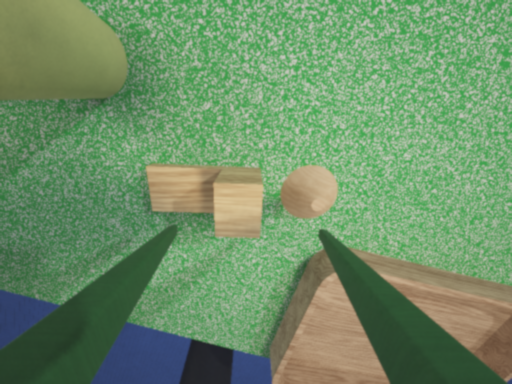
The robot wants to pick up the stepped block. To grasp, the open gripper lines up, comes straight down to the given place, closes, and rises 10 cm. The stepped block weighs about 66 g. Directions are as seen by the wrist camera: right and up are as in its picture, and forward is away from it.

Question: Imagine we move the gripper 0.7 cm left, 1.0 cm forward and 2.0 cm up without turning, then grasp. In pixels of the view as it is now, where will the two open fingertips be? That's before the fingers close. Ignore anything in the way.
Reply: (173, 200) and (305, 204)

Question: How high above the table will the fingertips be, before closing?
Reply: 4.5 cm

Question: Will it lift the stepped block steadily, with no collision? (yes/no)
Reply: yes

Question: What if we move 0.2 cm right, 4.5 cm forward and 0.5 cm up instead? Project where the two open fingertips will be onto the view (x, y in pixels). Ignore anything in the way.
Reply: (199, 214) and (305, 217)

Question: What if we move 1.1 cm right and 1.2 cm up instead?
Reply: (193, 211) and (333, 216)
